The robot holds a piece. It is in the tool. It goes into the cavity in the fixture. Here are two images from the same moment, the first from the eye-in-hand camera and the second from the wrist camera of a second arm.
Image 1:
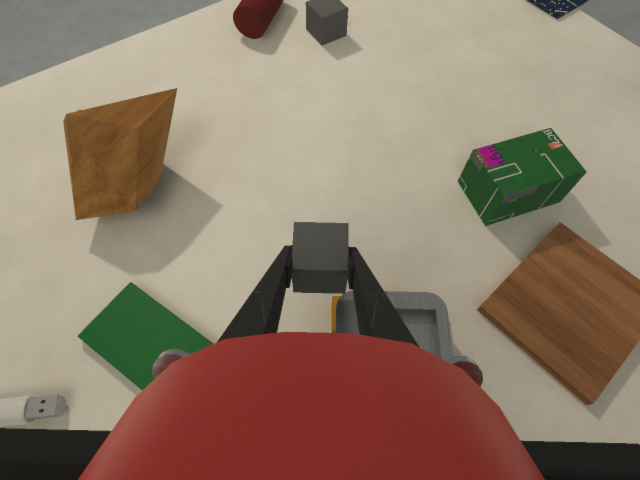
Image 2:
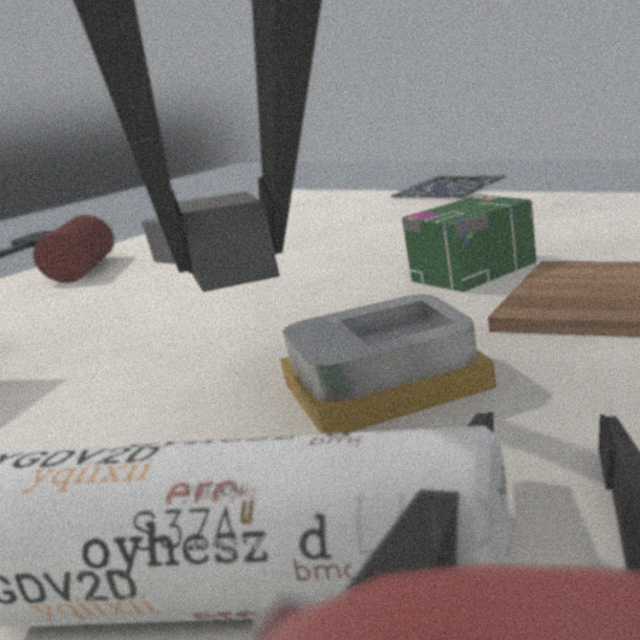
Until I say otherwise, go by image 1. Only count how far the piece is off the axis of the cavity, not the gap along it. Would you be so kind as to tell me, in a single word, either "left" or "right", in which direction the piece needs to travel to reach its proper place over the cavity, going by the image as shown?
right
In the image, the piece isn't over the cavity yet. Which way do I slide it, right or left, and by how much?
Right, 42 mm
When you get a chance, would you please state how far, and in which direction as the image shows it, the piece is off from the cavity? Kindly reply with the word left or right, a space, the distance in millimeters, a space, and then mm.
left 42 mm
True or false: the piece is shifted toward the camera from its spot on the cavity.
False
